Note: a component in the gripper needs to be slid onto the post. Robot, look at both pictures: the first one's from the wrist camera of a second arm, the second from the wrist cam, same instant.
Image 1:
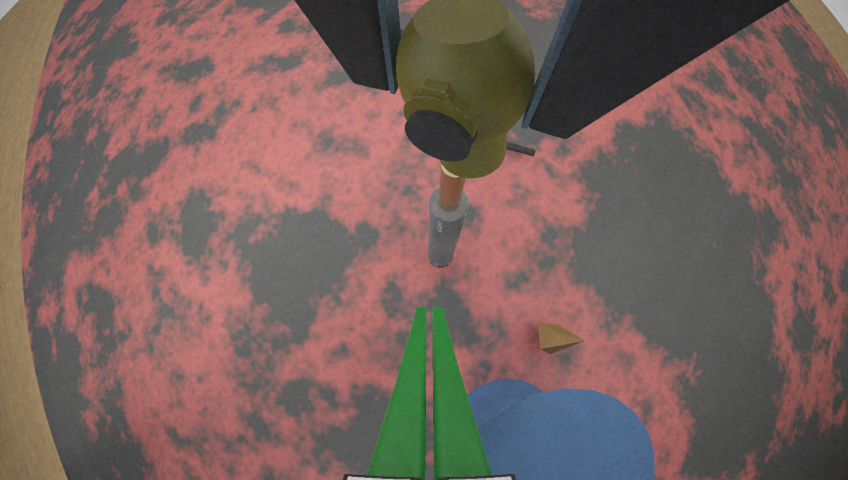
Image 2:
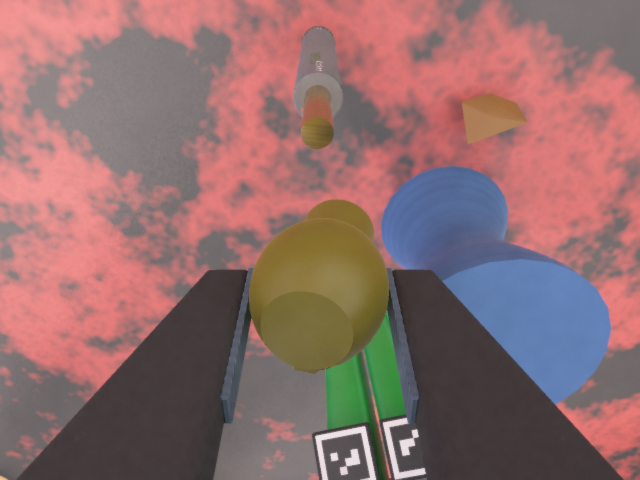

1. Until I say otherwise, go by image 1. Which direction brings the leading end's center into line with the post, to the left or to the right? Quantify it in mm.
Left, 3.3 mm
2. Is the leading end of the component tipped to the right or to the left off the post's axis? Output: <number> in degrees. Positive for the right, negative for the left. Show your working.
Leading end at (471, 150)
30 mm back along its center line: (462, 35)
If it were straight, that would be at (493, 51)
The difference has a component of 33.4 px to the left
At about 6.97 px/mm, that's 33.4 / 6.97 = 4.8 mm
Its rear end leans asin(4.8 / 30) = 9° that way, so its leading end points to the right
Final answer: 9
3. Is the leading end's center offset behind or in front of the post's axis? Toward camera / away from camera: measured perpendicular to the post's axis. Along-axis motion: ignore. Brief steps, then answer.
Image 1: leading end at (471, 150), post at (455, 165)
Image 2: leading end at (338, 232), post at (317, 133)
Let g be the gap along the axis, d the offset away from image 1's camera, and s the offset to the right in image 1
s ≈ 3.3 mm
In image 1 it looks 3.7 mm out along the axis: 0.45 g + 0.89 d - 0.03 s = 3.7
In image 2 it looks 19.3 mm out along the axis: 0.32 g - 0.94 d - 0.11 s = 19.3
Solving: g = 29.8 mm, d = -10.8 mm
Final answer: In front
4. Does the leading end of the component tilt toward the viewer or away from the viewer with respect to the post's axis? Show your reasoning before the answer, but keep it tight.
Leading end at (471, 150)
30 mm back along its center line: (462, 35)
If it were straight, that would be at (493, 51)
The difference has a component of 12.8 px away from the viewer
At about 4.68 px/mm, that's 12.8 / 4.68 = 2.7 mm
Its rear end leans asin(2.7 / 30) = 5° that way, so its leading end points toward the viewer
Final answer: Toward
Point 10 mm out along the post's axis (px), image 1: (457, 148)
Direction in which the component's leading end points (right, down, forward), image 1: [0.13, 0.37, 0.92]
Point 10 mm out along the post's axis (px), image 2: (317, 147)
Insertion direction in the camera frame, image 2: [0.00, -0.51, 0.86]
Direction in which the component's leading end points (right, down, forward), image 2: [0.17, -0.43, 0.89]
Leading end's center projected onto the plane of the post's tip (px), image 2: (334, 173)
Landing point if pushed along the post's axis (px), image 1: (460, 200)
